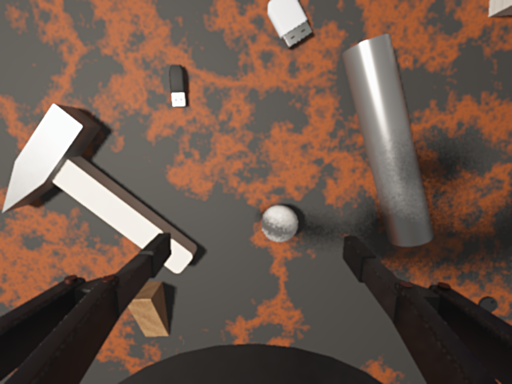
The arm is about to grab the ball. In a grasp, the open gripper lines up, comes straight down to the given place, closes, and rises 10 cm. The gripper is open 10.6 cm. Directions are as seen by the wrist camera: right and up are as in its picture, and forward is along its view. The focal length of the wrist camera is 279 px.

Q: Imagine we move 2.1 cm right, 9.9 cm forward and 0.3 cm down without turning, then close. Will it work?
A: No.

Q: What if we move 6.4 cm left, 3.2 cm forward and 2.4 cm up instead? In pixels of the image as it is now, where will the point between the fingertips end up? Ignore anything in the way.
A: (170, 204)

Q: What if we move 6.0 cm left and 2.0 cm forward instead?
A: (169, 240)

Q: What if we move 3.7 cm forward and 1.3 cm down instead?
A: (256, 252)

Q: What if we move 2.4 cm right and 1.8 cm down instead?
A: (295, 275)

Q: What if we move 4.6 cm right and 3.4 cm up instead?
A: (331, 190)

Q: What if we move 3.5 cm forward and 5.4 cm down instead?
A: (256, 309)

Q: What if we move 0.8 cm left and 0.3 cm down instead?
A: (244, 250)

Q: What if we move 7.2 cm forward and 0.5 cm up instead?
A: (257, 224)
